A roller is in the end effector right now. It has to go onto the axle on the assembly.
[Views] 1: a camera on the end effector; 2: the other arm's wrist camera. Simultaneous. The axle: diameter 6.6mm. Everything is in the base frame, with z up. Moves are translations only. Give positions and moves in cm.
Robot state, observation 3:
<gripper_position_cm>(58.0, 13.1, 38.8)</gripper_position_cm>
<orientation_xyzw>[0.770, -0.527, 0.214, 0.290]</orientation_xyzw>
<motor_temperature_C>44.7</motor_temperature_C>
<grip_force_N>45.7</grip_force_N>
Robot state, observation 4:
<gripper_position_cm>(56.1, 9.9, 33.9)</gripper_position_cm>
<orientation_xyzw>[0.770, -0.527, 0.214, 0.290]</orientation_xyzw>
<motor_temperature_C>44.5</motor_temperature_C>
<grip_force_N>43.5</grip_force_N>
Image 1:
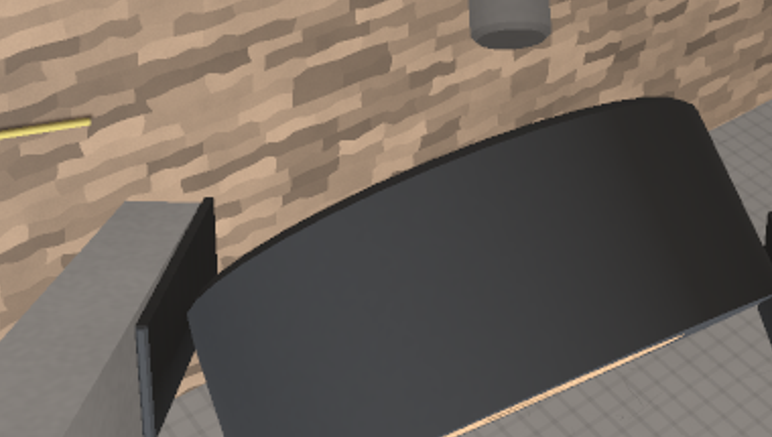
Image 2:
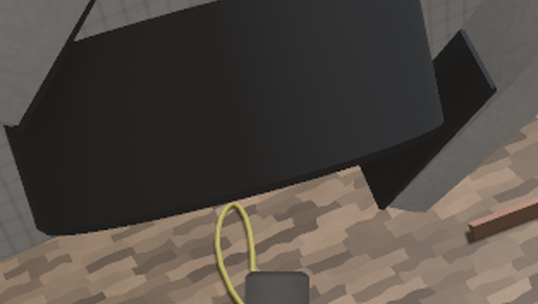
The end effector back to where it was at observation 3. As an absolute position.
(58.0, 13.1, 38.8)
